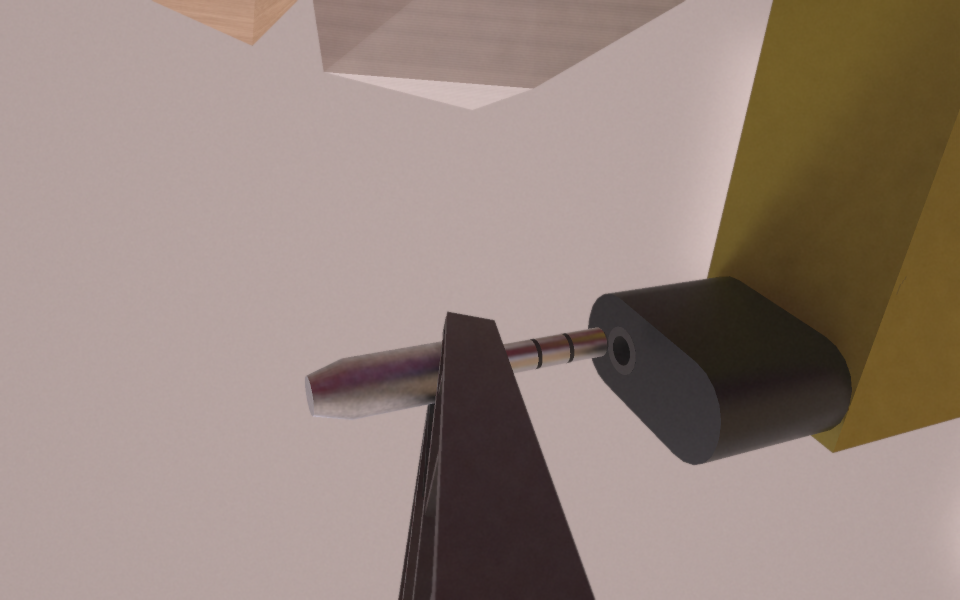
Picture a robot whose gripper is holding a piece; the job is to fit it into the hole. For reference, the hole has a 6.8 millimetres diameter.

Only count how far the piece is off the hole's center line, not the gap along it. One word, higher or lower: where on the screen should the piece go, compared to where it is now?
lower

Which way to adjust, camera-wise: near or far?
Far.
